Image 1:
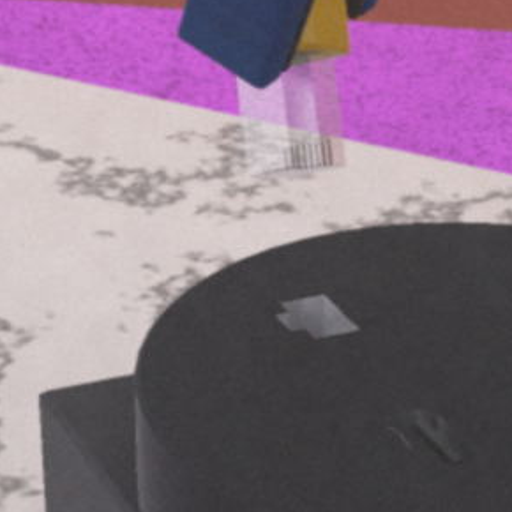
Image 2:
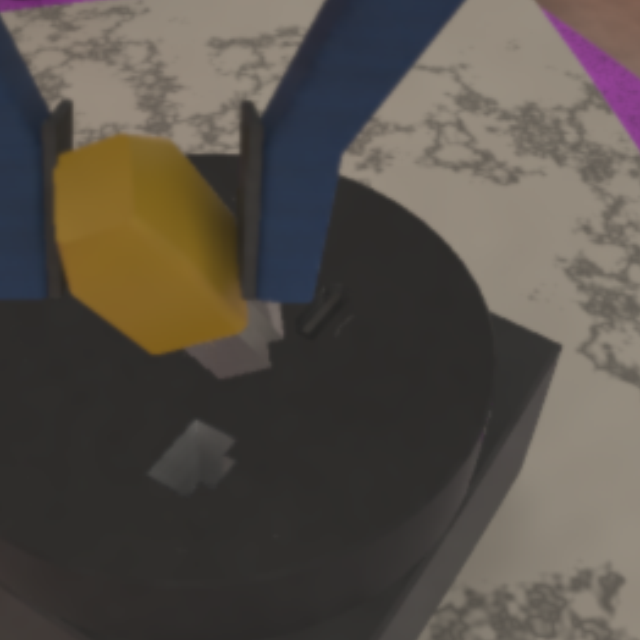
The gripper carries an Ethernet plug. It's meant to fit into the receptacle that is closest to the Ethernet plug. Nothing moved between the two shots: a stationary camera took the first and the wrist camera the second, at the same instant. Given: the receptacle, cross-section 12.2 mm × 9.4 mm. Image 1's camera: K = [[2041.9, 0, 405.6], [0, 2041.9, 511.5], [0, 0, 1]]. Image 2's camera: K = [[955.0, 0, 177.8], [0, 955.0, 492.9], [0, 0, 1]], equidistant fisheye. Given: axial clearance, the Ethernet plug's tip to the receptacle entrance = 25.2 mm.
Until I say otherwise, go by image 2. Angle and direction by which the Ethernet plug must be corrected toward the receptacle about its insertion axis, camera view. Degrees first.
36° clockwise
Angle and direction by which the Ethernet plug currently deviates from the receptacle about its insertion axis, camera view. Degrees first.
36° counterclockwise
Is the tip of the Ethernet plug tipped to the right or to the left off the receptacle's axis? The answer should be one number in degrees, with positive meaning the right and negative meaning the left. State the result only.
21
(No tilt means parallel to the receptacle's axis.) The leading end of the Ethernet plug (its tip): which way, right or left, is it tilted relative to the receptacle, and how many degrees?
Right, 21°
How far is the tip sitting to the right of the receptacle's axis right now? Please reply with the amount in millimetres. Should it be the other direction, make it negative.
8
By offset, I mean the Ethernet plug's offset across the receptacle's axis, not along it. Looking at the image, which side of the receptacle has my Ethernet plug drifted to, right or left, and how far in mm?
Right, 8 mm
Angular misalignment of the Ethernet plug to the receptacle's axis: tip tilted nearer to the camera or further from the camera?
further
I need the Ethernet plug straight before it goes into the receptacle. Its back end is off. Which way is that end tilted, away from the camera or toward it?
Toward the camera.
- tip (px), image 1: (297, 172)
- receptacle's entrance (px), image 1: (319, 316)
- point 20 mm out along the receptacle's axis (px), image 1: (322, 188)
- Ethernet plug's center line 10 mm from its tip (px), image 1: (288, 98)
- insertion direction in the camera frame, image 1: [-0.04, 0.84, 0.53]
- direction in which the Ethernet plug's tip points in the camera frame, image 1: [0.12, 0.99, 0.08]
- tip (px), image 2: (240, 331)
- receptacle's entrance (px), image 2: (191, 456)
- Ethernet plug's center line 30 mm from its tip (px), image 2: (132, 225)
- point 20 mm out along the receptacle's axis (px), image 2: (182, 363)
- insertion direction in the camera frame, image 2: [0.07, 0.58, 0.81]
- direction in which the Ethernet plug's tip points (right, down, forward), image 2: [0.41, 0.20, 0.89]
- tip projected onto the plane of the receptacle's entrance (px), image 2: (244, 453)
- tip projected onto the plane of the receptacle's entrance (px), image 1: (294, 337)
